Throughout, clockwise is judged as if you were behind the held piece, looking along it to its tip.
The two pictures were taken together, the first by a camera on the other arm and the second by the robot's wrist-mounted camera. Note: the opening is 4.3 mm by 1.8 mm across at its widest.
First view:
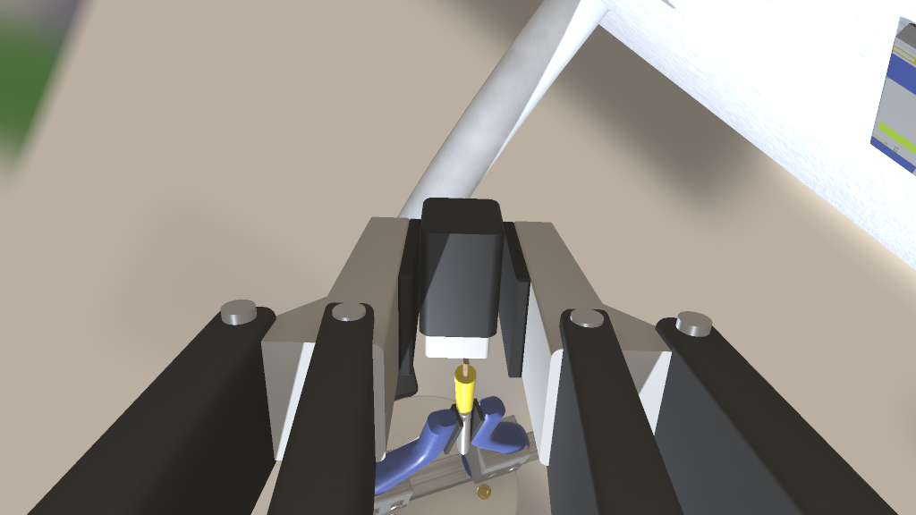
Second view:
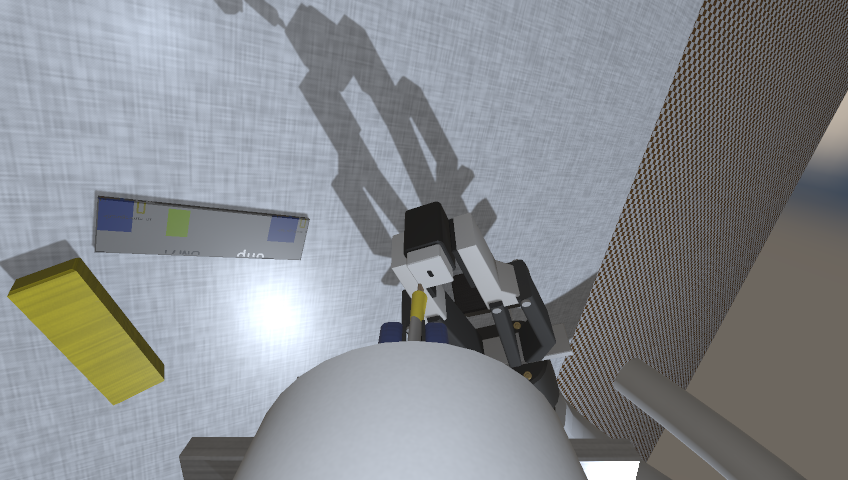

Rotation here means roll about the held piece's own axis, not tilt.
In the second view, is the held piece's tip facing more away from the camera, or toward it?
Away

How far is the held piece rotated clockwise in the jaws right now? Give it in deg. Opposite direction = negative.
-22
